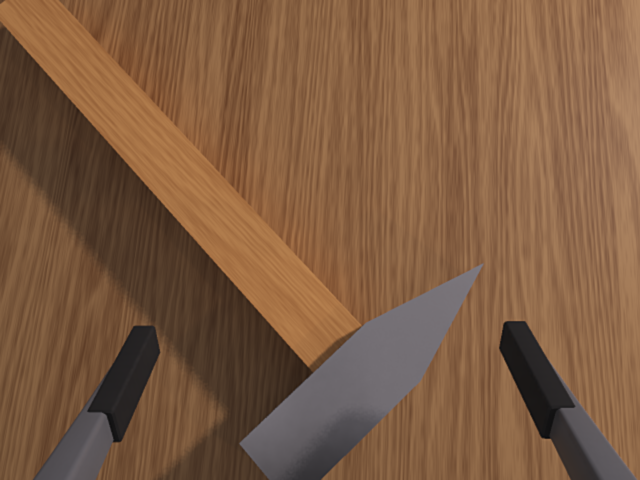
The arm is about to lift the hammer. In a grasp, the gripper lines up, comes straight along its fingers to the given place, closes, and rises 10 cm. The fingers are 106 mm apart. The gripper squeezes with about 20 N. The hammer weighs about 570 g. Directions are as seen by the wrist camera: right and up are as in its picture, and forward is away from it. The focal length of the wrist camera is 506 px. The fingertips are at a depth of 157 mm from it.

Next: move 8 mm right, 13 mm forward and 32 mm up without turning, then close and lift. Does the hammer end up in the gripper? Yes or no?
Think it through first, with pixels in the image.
Open fingertips: (194, 235) and (509, 231)
Their height above the table: 48 mm
Way in: clear.
Between the pads: nothing. They close 28 mm to the side of it.
Answer: No
